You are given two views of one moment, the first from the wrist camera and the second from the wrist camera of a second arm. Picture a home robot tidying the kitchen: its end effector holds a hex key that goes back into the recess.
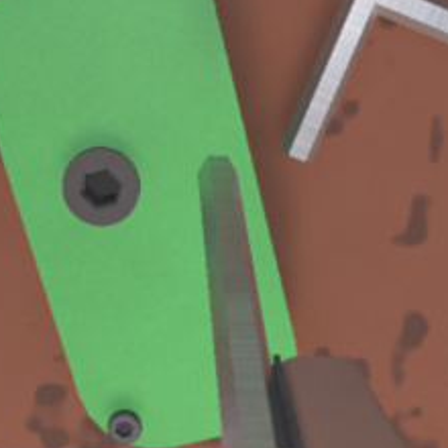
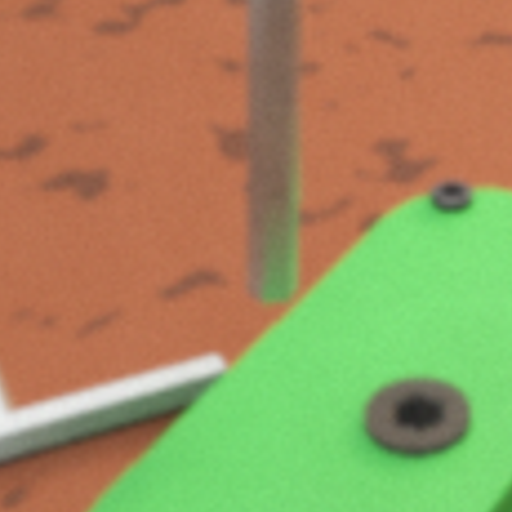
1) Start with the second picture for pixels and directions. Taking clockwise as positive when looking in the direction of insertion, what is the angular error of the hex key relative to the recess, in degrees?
15°
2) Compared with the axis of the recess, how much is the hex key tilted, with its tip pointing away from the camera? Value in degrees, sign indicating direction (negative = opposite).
-7
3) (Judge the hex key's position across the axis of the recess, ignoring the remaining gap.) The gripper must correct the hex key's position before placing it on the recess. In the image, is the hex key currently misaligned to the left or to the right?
To the left
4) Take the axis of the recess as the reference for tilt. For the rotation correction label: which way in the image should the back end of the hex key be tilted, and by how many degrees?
Left, 5°
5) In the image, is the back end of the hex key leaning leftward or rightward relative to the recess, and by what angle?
Rightward, 5°
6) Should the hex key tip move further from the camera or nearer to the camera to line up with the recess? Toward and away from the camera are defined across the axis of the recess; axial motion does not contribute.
nearer
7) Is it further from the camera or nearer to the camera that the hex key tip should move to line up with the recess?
nearer
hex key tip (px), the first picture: [217, 171]
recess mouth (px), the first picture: [100, 188]
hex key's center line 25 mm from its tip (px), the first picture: [227, 247]
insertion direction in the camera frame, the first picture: [0.04, -0.40, 0.92]
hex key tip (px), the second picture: [272, 293]
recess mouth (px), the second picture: [417, 411]
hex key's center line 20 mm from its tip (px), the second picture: [273, 113]
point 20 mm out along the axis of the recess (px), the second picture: [413, 252]
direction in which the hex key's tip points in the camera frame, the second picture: [-0.10, 0.86, 0.51]
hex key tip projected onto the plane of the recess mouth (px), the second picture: [278, 361]
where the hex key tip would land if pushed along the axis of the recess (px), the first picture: [216, 158]
